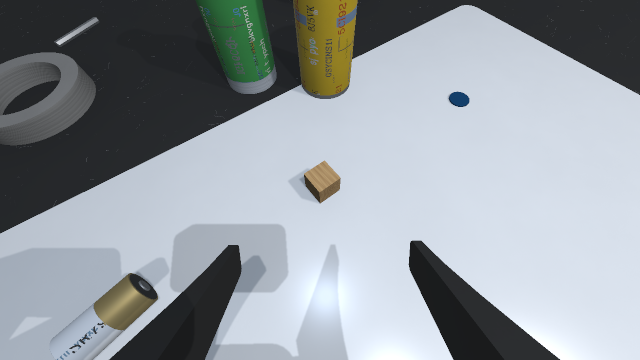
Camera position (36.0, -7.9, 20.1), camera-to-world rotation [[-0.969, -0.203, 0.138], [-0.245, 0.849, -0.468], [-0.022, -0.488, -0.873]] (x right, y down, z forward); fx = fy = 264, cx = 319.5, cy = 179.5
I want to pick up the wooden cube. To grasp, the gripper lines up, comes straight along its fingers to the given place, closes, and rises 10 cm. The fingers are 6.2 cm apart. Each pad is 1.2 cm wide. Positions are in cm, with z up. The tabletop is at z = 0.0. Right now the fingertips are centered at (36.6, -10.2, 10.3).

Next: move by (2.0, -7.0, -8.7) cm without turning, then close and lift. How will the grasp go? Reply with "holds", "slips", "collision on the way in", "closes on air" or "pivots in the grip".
slips

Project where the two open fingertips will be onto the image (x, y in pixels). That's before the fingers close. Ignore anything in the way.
(282, 189) and (360, 187)

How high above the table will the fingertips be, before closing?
1.6 cm

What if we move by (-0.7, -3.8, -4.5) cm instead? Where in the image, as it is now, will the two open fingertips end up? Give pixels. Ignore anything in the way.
(298, 213) and (405, 211)

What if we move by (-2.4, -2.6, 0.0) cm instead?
(321, 207) and (476, 203)
